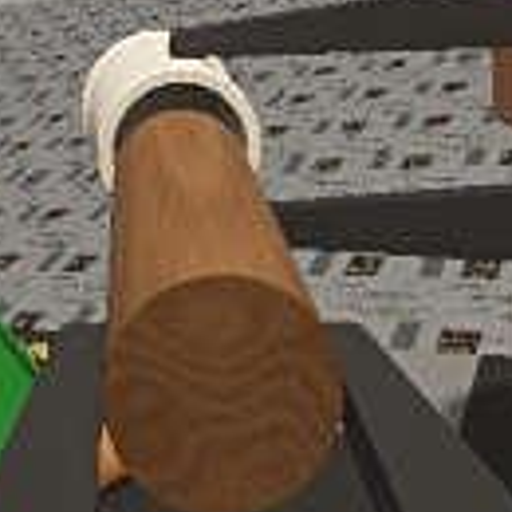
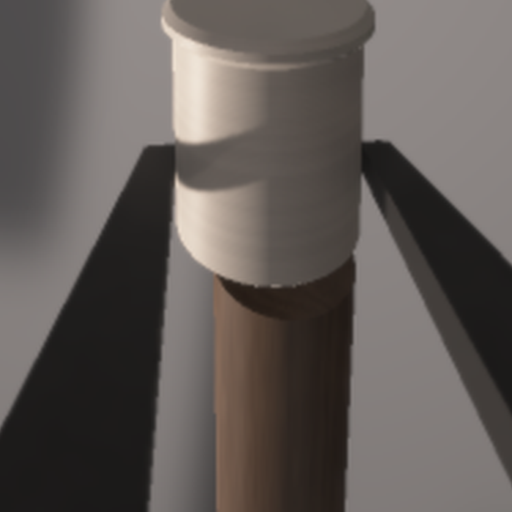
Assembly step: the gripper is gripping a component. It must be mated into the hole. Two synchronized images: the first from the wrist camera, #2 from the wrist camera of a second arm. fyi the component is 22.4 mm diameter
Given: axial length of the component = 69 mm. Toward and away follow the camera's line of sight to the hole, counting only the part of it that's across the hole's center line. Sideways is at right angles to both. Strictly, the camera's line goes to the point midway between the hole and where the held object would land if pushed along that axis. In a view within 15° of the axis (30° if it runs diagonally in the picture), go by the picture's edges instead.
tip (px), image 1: (181, 179)
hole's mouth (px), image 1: (180, 150)
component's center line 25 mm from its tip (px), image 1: (191, 231)
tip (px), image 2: (283, 257)
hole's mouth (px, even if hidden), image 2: (267, 218)
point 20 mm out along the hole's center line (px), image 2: (267, 331)
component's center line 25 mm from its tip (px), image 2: (282, 381)
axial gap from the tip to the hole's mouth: 7.5 mm
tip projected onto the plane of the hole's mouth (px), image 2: (284, 214)
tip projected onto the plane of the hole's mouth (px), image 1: (175, 166)
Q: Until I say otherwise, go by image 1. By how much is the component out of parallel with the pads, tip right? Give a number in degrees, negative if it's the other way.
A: 0.0
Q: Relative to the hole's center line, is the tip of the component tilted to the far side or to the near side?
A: far side
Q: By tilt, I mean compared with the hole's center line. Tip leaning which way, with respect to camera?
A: Away from the camera.
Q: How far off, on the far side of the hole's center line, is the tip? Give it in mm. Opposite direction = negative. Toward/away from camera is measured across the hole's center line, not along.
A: 2.0
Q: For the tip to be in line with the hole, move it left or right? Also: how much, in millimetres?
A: 2.0 mm right
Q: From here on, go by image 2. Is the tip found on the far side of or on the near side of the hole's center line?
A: far side
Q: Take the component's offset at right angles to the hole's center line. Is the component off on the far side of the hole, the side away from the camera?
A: Yes
